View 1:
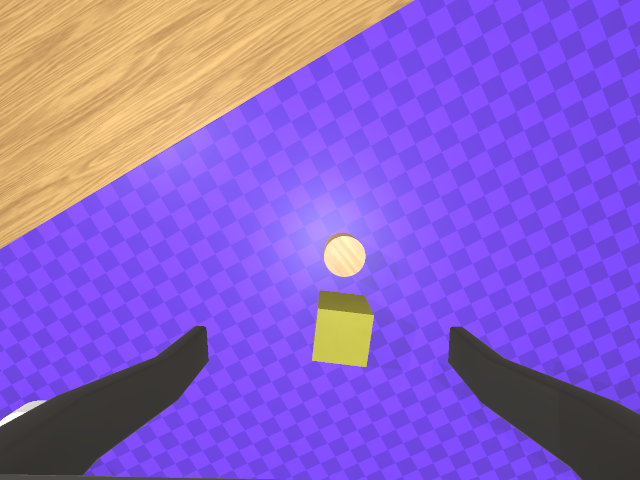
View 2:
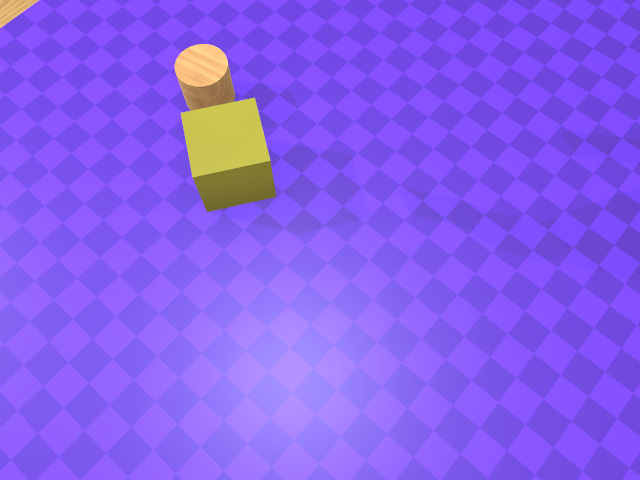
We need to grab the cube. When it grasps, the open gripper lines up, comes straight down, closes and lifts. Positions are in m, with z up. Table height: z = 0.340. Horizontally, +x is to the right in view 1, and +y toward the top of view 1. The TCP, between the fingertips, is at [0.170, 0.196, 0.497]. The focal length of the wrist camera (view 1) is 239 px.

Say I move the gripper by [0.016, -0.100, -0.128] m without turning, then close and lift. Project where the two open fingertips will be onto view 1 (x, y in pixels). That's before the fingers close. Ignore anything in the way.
[288, 367] and [394, 368]

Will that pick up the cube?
No.

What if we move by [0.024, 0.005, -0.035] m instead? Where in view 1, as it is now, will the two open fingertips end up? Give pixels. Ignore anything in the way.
[275, 305] and [460, 305]

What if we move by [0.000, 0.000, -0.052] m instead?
[245, 302] and [408, 301]

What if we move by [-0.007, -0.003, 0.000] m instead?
[193, 350] and [433, 351]

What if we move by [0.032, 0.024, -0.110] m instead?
[301, 251] and [424, 251]

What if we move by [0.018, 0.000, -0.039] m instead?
[266, 310] and [445, 310]

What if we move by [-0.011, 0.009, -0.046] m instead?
[225, 292] and [395, 292]

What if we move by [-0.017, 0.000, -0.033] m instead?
[206, 313] and [390, 313]

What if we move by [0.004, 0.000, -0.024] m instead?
[235, 320] and [433, 321]
